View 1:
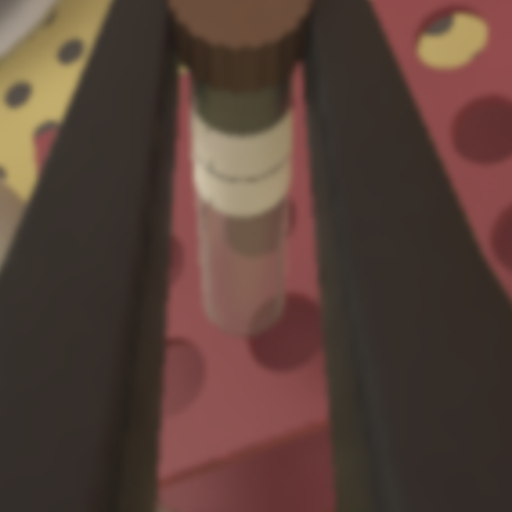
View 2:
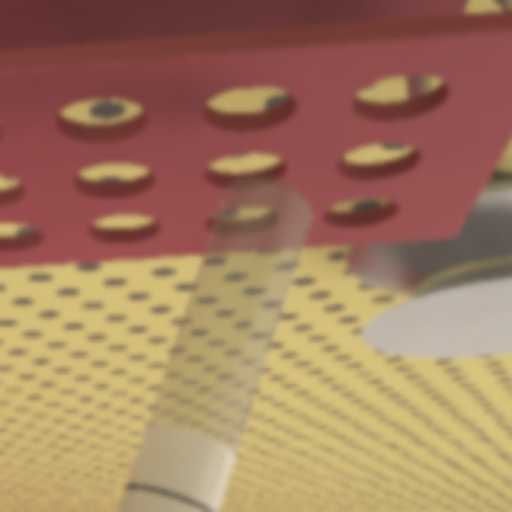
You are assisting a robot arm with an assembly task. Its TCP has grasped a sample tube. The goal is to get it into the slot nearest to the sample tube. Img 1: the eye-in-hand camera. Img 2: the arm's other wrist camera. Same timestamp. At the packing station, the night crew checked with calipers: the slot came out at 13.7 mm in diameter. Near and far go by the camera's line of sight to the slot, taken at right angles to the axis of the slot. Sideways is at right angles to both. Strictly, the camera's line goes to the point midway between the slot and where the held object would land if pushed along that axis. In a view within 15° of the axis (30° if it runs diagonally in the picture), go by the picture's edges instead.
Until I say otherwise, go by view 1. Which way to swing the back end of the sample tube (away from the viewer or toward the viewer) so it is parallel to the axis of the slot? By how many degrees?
away, 13°

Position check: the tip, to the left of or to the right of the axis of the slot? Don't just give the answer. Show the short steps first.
Tip at [244, 299], slot at [286, 331]
Gap along the axis ≈ 13.5 mm
Pushed straight in, it lands at [273, 334]
Its miss has a component of 11.1 px to the left
Scale that way ≈ 6.15 px/mm
Offset = 11.1 / 6.15 = 1.8 mm
Answer: left

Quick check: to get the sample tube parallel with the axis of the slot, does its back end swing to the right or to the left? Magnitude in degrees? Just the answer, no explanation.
left, 17°
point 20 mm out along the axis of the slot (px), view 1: [241, 279]
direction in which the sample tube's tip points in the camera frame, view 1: [0.01, 0.65, 0.76]
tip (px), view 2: [270, 198]
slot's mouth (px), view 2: [250, 110]
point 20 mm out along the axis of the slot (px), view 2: [258, 241]
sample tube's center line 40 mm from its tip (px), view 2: [186, 454]
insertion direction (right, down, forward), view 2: [-0.05, -0.99, 0.16]
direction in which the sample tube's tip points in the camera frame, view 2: [0.31, -0.93, 0.20]
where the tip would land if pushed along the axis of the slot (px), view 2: [264, 110]
